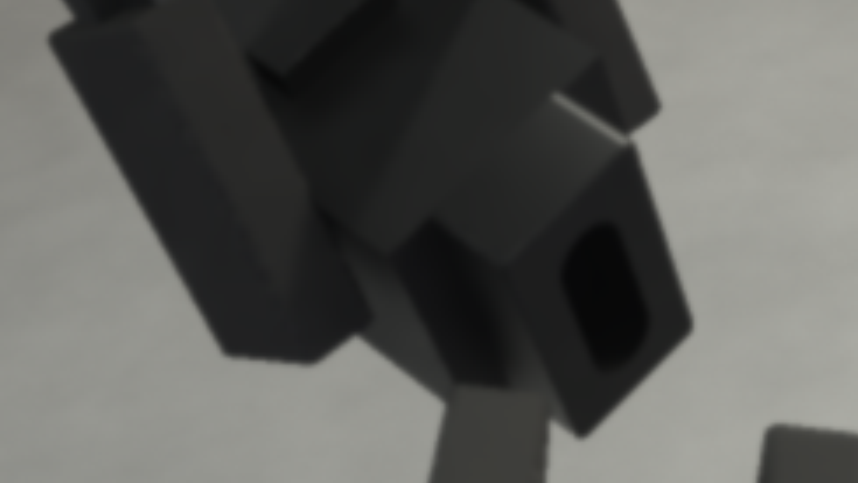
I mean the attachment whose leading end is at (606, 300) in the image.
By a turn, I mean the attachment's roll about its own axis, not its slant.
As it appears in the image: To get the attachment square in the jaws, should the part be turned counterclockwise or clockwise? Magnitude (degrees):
Clockwise, 15°
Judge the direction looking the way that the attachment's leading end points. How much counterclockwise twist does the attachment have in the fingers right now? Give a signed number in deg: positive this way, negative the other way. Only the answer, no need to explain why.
-15
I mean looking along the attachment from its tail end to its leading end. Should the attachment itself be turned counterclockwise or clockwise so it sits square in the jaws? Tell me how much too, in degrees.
Counterclockwise, 15°
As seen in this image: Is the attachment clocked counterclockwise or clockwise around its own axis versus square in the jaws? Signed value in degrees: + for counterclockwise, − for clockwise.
+15
